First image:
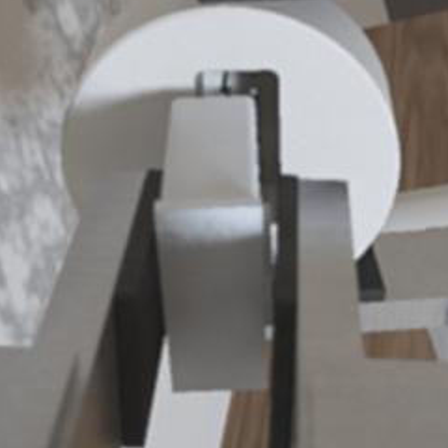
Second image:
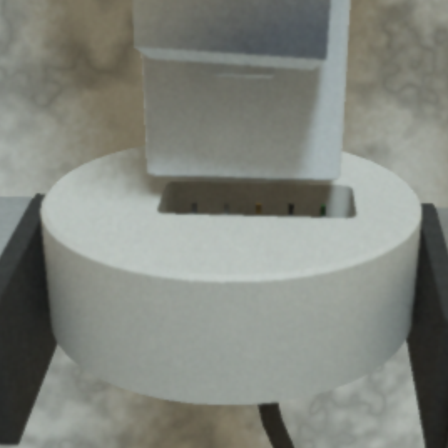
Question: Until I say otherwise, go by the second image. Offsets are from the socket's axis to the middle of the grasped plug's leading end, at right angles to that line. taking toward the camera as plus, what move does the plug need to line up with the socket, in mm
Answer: +3.1 mm
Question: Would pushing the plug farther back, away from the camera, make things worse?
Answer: Yes
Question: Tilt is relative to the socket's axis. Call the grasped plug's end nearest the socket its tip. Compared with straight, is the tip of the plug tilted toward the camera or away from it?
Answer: The tip is tilted 3° away from the camera.
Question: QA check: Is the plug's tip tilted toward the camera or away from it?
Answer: The tip is tilted 3° away from the camera.
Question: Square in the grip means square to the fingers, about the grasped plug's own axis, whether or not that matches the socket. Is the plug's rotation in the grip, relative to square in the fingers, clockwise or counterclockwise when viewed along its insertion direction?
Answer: Counterclockwise
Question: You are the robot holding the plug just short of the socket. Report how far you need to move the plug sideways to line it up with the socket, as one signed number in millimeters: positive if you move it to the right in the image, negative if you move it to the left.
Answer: +1.6 mm
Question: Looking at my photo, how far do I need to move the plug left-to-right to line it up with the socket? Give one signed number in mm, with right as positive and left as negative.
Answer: +1.6 mm
